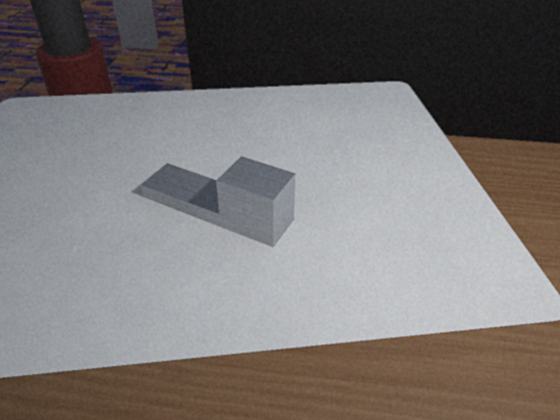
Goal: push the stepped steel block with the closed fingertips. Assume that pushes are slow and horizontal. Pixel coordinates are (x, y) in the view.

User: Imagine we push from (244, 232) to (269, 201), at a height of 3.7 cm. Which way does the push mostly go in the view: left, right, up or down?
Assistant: up

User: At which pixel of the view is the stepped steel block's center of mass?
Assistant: (235, 198)

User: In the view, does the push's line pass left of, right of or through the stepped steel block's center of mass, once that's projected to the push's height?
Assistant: Right of it

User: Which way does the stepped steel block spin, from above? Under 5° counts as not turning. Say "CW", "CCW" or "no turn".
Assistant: CCW
